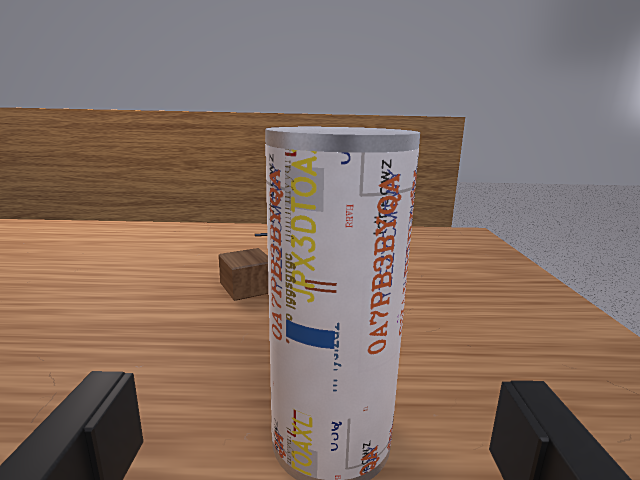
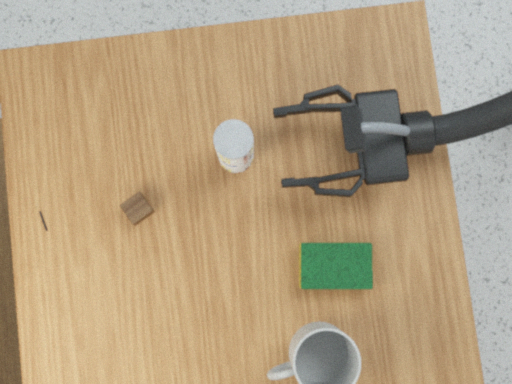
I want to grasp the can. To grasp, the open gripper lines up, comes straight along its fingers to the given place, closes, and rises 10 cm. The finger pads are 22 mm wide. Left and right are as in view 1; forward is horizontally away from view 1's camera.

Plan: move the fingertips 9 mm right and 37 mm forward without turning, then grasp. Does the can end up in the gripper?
No

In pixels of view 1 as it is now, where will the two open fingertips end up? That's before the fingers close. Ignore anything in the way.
(210, 332) and (476, 337)

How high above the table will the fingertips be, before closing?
67 mm

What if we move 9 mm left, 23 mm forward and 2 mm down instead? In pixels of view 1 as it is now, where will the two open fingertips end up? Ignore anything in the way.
(141, 361) and (432, 367)

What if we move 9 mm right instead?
(175, 408) and (530, 416)

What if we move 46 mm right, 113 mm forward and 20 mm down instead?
(319, 291) and (487, 295)

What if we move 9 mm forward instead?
(153, 384) and (480, 391)
